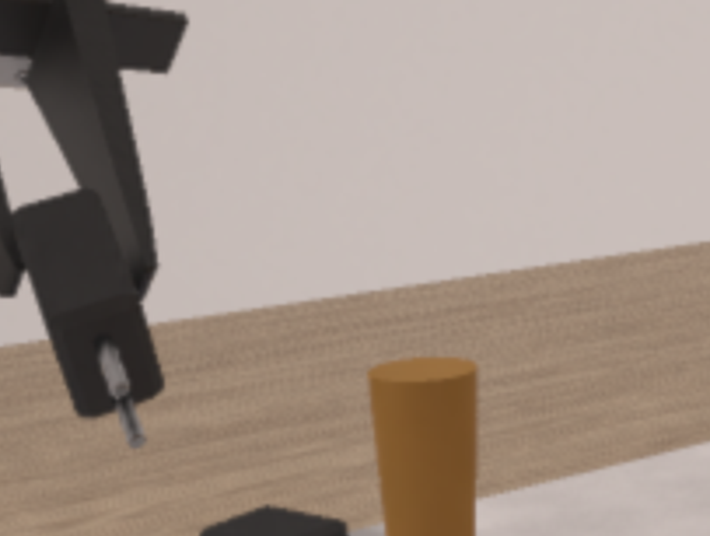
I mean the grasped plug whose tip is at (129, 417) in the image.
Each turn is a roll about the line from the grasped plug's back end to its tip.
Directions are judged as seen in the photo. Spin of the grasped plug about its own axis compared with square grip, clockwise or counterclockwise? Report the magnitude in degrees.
counterclockwise, 28 degrees
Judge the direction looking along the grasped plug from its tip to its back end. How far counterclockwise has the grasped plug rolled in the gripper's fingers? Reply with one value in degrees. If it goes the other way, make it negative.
+28
